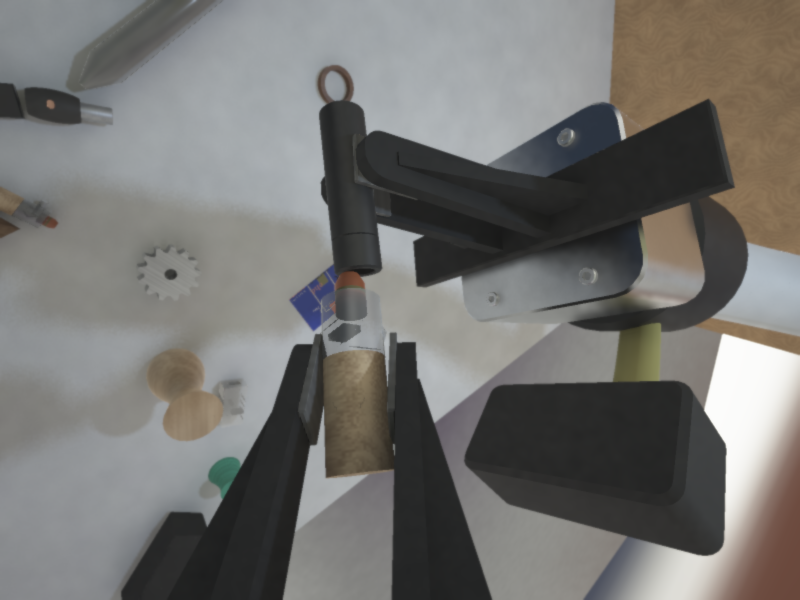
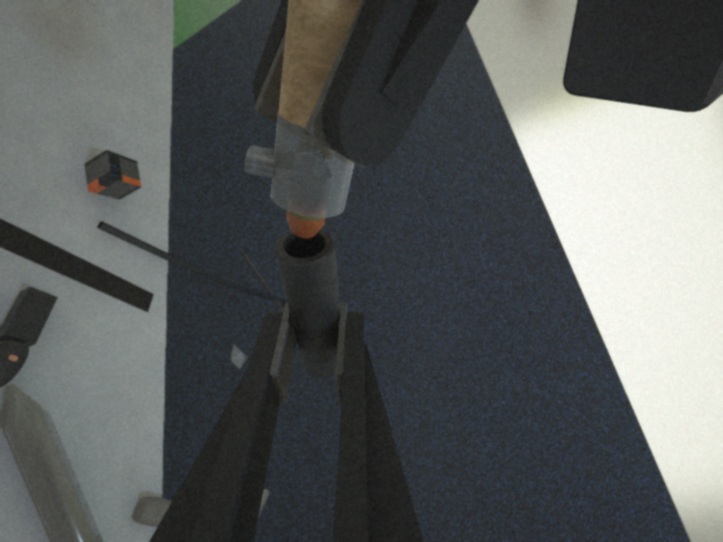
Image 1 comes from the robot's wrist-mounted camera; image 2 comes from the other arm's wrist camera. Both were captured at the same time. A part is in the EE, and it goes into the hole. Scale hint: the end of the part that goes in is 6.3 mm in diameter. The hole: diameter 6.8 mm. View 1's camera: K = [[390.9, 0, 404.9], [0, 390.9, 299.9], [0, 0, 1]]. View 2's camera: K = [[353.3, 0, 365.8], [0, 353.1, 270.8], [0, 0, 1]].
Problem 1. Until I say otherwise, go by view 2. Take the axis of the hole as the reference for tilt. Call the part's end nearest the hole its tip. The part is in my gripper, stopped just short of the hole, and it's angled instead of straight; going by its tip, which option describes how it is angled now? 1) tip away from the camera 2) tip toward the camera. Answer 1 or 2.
2
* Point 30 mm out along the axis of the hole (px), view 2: [270, 31]
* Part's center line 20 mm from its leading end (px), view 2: [322, 107]
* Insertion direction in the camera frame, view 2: [0.00, 0.71, 0.71]
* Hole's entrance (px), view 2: [304, 243]
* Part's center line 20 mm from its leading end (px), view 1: [354, 369]
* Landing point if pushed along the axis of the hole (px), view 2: [304, 235]

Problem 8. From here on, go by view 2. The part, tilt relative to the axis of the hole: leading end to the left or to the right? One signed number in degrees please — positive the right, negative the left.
-15

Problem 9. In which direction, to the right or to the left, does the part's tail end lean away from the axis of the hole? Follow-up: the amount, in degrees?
15 deg right
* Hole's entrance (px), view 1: [358, 272]

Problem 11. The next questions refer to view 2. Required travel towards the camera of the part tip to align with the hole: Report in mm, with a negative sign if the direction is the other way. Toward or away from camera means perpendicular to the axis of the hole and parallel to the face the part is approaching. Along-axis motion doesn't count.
2.2

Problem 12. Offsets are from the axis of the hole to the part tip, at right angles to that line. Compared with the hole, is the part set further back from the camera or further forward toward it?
Further back
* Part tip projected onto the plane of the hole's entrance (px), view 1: [348, 272]
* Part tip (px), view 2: [303, 231]
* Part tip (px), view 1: [349, 276]
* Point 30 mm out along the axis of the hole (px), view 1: [374, 417]
